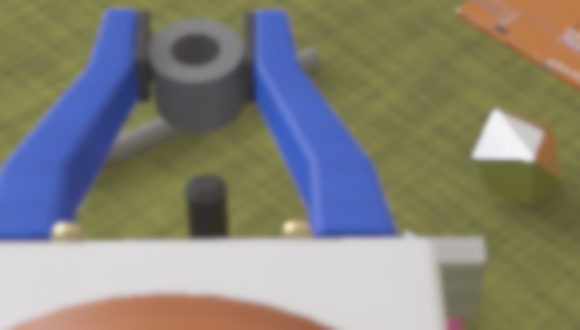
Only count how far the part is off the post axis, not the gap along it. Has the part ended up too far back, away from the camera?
Yes
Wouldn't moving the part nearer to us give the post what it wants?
Yes
